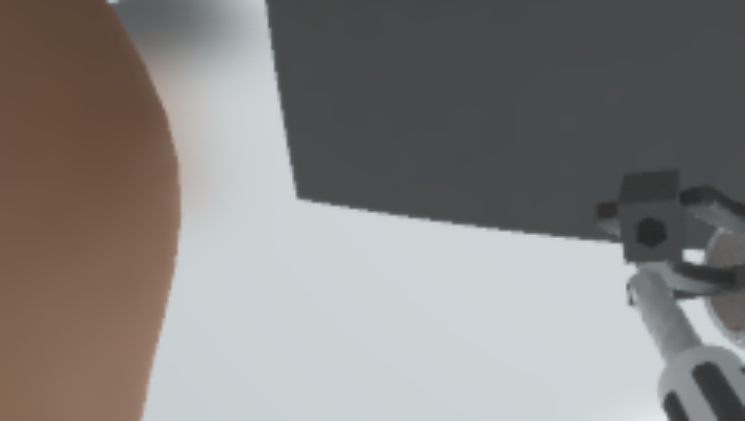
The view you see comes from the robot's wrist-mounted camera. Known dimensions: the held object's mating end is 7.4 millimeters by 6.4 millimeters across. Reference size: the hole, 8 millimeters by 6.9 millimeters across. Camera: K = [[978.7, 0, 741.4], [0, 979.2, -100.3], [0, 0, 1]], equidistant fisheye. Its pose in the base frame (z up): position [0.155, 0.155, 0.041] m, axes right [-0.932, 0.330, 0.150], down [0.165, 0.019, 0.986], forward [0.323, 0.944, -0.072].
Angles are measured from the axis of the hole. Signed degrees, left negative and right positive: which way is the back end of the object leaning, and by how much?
+14°
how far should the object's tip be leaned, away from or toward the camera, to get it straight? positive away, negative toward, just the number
-4°
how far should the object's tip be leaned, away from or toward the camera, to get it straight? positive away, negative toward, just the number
-4°
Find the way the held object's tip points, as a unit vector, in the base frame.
[0.58, 0.81, -0.11]
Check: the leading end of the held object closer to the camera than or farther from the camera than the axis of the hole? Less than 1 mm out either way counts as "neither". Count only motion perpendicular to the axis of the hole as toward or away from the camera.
neither
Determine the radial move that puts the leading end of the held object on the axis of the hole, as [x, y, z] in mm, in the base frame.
[0.0, 0.0, -0.2]
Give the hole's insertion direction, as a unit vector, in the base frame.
[0.36, 0.93, -0.11]
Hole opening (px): (650, 232)
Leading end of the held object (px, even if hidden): (644, 283)
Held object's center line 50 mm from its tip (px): (712, 401)
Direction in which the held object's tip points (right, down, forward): [-0.29, 0.00, 0.96]
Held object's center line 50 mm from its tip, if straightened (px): (629, 414)
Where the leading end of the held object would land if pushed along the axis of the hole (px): (650, 233)
